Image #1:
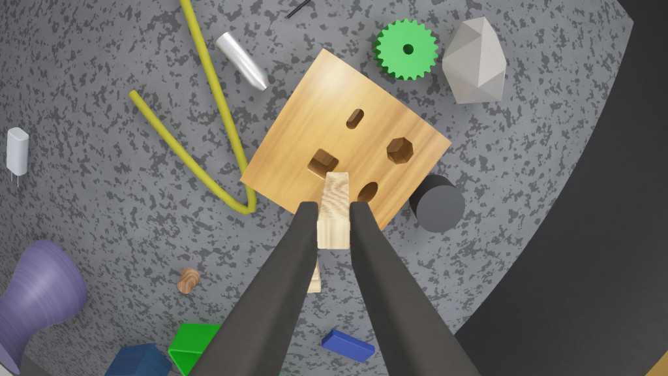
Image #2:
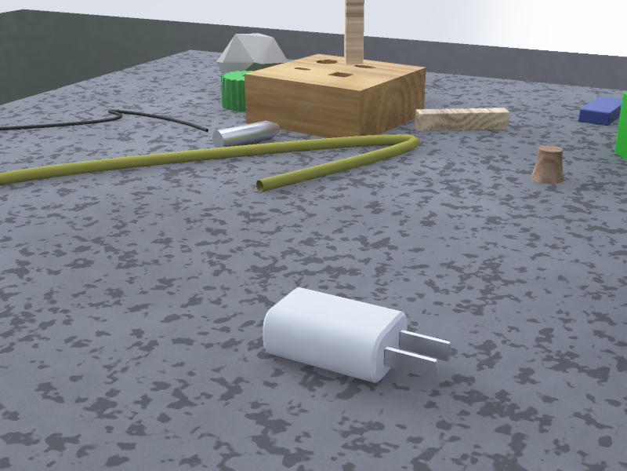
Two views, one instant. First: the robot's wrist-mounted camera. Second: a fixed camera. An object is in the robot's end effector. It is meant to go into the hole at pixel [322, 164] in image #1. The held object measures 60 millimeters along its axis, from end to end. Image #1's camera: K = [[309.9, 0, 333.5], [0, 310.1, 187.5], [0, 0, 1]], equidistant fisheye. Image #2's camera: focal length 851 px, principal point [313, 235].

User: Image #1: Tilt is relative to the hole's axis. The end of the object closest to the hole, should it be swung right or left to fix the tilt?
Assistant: It should be swung left.
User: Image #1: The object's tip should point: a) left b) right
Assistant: a
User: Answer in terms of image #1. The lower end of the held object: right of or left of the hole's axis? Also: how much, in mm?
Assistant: Right, 8.4 mm
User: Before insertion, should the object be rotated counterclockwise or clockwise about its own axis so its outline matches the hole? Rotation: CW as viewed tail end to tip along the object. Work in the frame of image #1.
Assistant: Clockwise
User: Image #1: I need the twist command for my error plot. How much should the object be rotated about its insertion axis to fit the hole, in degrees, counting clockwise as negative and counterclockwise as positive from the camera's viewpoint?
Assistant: -34°
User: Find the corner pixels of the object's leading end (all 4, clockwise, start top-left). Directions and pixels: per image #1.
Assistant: [326, 172], [348, 172], [348, 193], [326, 192]
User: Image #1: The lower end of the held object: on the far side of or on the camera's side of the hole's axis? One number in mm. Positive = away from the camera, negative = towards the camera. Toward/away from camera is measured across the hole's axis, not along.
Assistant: 8.2
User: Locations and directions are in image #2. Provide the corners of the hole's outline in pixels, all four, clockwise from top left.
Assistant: [327, 74], [338, 71], [355, 73], [344, 77]
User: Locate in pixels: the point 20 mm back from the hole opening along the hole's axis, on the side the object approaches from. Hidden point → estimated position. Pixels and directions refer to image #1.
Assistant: [321, 175]
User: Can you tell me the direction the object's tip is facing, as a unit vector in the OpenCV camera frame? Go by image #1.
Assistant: [0.03, -0.34, 0.94]
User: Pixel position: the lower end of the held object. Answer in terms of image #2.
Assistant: [353, 62]
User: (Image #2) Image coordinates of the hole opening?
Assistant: [341, 74]
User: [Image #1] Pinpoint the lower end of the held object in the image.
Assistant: [337, 182]
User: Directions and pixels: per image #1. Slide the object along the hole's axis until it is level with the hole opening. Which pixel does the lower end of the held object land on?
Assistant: [337, 178]
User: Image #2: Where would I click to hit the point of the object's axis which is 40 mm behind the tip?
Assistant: [354, 1]
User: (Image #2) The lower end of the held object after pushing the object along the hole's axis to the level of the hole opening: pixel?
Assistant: [353, 71]
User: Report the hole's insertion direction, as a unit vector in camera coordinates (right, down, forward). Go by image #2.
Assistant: [-0.01, 0.93, 0.38]
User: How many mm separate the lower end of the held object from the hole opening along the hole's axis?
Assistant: 6.2 mm
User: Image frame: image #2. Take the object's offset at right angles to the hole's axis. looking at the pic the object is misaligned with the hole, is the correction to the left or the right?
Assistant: to the left
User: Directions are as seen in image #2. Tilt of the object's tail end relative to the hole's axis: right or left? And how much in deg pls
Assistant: Left, 1 deg
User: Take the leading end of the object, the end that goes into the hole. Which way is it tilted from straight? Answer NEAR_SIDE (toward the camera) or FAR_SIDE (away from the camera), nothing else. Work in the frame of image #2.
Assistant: FAR_SIDE
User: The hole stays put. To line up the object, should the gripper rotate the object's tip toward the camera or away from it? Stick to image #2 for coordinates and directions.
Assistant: Rotate the tip 2° toward the camera.
